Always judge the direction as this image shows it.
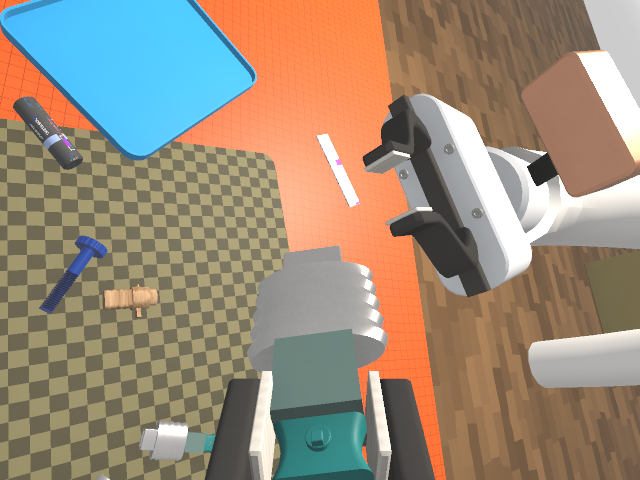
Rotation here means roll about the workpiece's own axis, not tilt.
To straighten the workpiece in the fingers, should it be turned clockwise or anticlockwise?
clockwise

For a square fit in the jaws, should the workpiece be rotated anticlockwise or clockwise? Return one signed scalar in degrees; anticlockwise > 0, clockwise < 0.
-8
